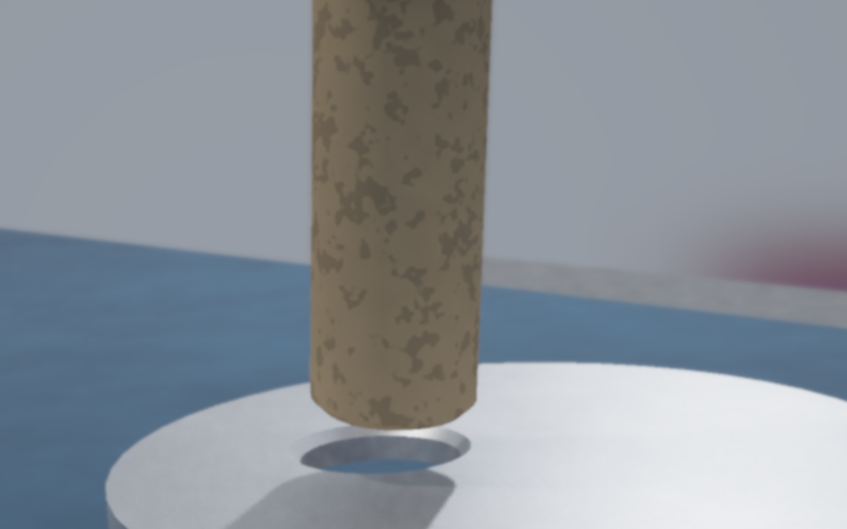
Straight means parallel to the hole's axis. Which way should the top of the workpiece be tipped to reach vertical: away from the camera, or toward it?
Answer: away
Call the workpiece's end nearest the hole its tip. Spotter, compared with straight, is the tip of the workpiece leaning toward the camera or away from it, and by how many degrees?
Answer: Away from the camera, 6°
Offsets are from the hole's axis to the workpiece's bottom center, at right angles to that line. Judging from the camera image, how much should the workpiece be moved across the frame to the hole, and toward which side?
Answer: 2.8 mm toward the left
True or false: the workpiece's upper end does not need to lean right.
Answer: true
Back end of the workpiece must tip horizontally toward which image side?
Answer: Left
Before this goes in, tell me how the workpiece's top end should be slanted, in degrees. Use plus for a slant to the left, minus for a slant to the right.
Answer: +4°
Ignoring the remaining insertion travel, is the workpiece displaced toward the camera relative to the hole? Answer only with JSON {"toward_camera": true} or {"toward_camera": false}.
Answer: {"toward_camera": true}
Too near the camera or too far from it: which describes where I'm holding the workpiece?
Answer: Too near the camera.
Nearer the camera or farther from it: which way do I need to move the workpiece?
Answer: Farther from it.
